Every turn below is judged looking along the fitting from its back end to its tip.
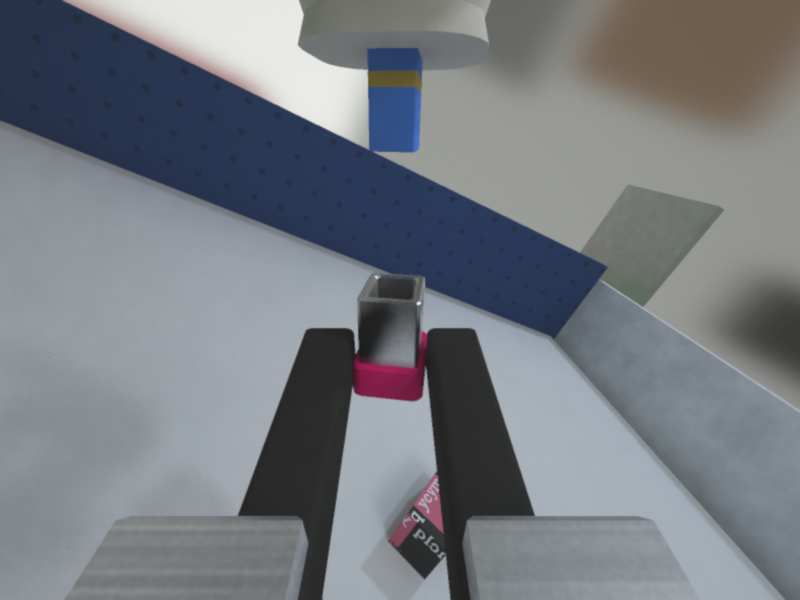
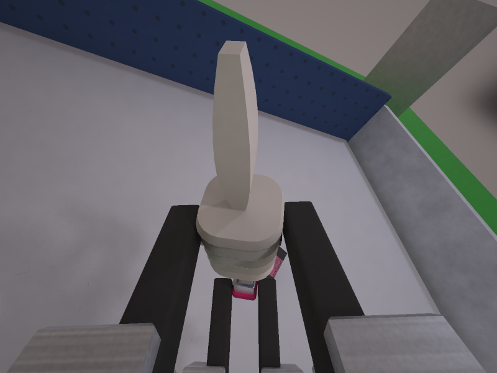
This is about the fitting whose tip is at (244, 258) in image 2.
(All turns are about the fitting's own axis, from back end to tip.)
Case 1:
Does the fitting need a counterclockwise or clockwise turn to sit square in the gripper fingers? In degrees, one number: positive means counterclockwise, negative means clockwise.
+11
